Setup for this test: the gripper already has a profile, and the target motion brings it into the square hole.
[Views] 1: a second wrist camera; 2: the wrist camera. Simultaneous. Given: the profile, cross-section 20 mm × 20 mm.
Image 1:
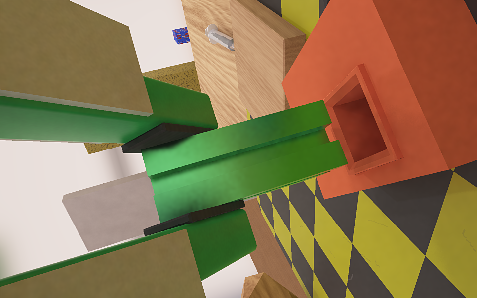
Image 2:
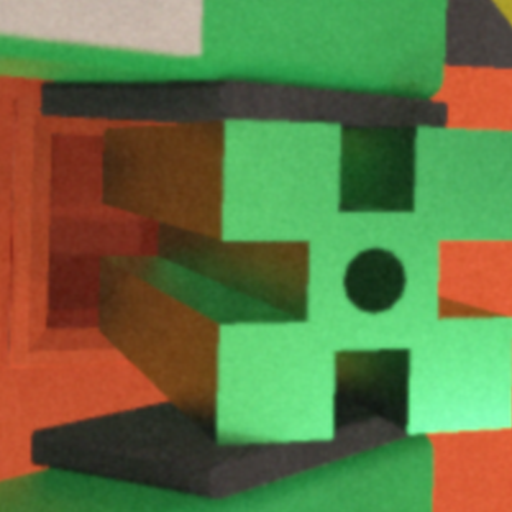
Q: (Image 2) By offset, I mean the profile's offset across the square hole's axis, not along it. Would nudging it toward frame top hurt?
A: Yes
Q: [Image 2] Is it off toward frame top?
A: Yes
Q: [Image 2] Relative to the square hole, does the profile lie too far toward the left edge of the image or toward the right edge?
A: It lies too far toward the right edge.
